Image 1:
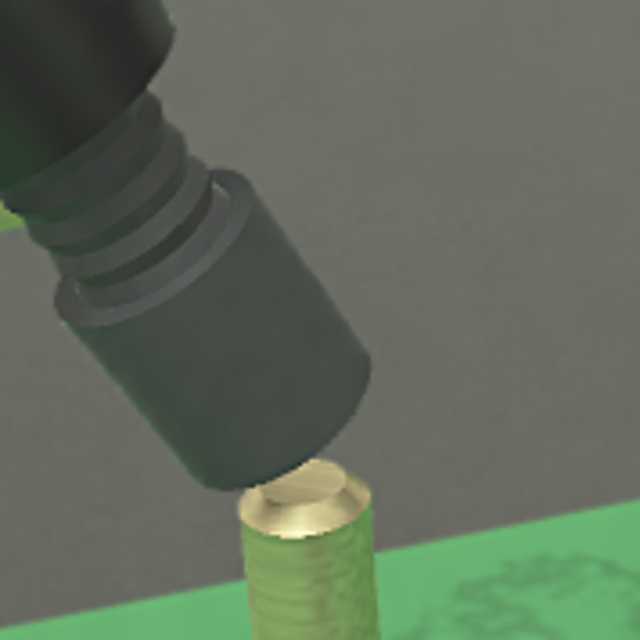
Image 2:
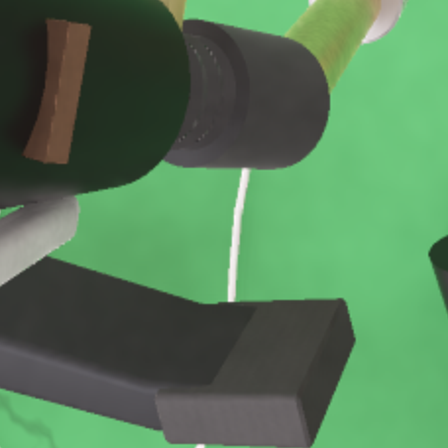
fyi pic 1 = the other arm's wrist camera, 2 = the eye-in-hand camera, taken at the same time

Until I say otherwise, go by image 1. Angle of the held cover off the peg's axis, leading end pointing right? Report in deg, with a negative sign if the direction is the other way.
26

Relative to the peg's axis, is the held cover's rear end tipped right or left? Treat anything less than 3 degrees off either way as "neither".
Left

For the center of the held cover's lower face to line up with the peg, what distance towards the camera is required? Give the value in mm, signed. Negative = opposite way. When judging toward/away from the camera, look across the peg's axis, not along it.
1.3

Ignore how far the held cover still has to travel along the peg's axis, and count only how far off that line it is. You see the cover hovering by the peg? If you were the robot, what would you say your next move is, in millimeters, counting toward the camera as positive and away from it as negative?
+1.3 mm

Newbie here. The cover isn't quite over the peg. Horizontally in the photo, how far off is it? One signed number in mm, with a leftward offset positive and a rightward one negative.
+1.3 mm

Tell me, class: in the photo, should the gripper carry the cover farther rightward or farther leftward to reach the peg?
It should carry it farther rightward.

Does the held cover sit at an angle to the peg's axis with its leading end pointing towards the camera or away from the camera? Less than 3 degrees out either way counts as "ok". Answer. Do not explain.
Away
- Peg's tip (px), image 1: [303, 481]
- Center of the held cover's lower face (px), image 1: [279, 410]
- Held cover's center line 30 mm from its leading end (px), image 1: [62, 125]
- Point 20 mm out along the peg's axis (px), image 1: [282, 253]
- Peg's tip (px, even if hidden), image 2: [279, 99]
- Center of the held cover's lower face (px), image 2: [272, 101]
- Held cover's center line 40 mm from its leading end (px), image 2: [58, 77]
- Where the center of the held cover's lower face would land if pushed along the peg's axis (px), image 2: [283, 87]
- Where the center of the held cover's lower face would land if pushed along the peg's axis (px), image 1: [285, 475]
